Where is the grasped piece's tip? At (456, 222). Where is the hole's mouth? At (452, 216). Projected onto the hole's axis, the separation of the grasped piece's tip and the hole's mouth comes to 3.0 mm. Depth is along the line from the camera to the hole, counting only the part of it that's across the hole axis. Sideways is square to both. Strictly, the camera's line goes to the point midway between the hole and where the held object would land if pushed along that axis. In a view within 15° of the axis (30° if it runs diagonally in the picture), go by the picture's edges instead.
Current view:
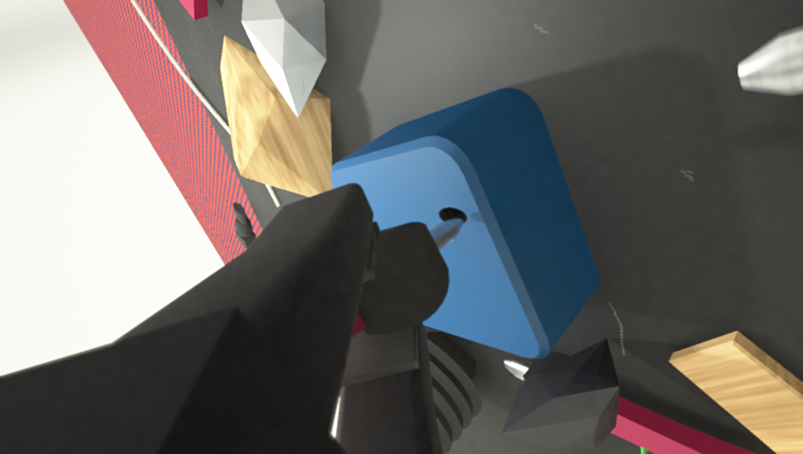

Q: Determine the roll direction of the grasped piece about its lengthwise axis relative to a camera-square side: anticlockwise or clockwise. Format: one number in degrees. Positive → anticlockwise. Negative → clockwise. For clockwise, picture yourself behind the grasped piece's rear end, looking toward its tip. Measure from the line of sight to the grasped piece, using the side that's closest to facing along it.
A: -16

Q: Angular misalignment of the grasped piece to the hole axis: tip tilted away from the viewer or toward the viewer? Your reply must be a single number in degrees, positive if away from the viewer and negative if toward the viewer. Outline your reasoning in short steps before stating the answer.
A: Tip at (456, 222)
20 mm back along its center line: (392, 270)
If it were straight, that would be at (393, 277)
The difference has a component of 3.7 px toward the viewer
At about 2.09 px/mm, that's 3.7 / 2.09 = 1.8 mm
Its rear end leans asin(1.8 / 20) = 5° that way, so its tip points away from the viewer
Answer: 5

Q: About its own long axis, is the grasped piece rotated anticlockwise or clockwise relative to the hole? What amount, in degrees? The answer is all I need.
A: Anticlockwise, 8 degrees

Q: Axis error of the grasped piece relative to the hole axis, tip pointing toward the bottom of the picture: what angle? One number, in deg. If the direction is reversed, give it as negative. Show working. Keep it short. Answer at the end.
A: Tip at (456, 222)
20 mm back along its center line: (392, 270)
If it were straight, that would be at (393, 277)
The difference has a component of 6.2 px toward the top of the picture
At about 5.15 px/mm, that's 6.2 / 5.15 = 1.2 mm
Its rear end leans asin(1.2 / 20) = 3° that way, so its tip points toward the bottom of the picture
Answer: 3

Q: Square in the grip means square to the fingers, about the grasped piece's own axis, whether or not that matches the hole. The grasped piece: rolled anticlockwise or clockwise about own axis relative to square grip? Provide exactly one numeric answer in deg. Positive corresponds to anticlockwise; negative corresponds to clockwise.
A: 18

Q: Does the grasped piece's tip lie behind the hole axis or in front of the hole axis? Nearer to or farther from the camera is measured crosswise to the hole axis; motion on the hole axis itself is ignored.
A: In front

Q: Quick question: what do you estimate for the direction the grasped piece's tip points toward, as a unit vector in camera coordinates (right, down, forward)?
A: [0.69, -0.47, 0.55]

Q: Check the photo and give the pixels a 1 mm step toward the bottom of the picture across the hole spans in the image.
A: 4.3

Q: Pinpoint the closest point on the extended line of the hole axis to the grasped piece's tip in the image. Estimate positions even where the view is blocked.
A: (444, 223)

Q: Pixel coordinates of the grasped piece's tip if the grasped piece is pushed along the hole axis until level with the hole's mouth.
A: (464, 215)

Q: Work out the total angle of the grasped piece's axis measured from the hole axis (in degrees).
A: 6 degrees
